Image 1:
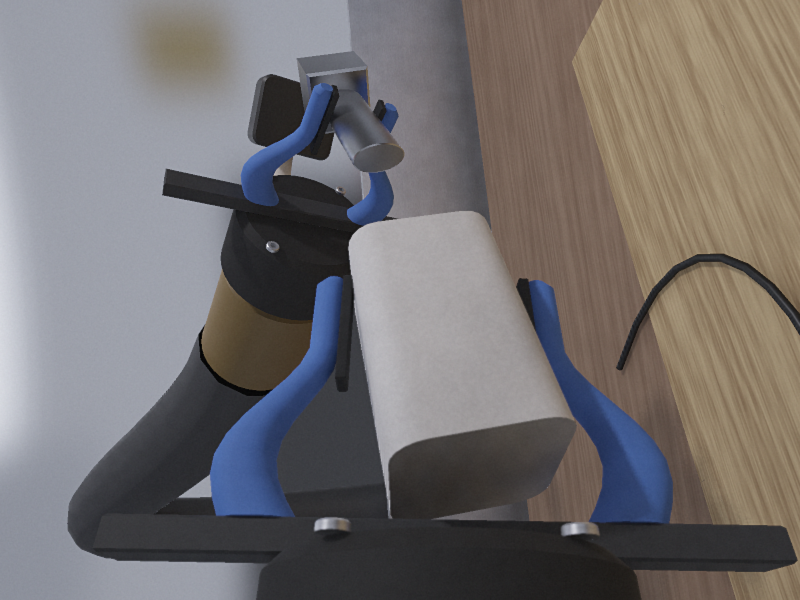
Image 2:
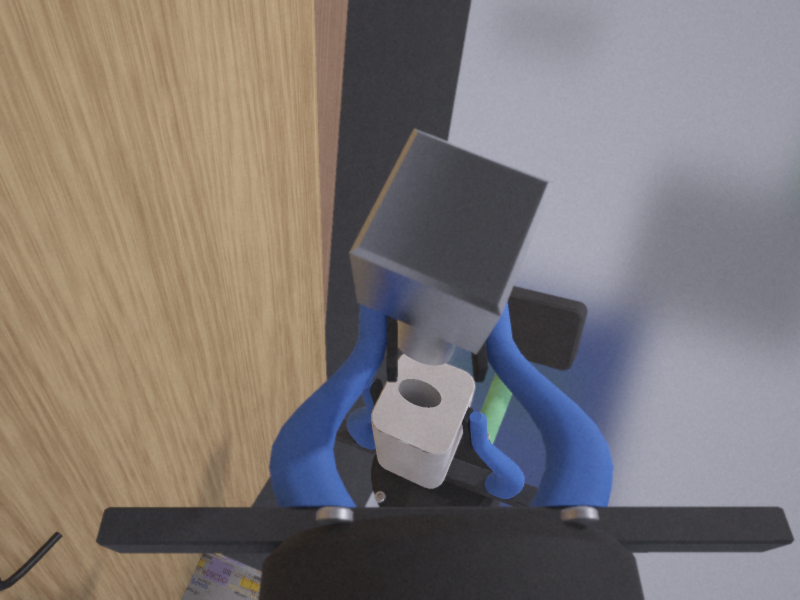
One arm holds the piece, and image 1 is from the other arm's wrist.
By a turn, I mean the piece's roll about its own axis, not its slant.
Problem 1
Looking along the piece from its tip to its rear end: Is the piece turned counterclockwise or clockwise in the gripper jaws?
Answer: counterclockwise

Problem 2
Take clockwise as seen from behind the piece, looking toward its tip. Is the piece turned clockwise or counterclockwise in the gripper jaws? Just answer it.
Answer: clockwise
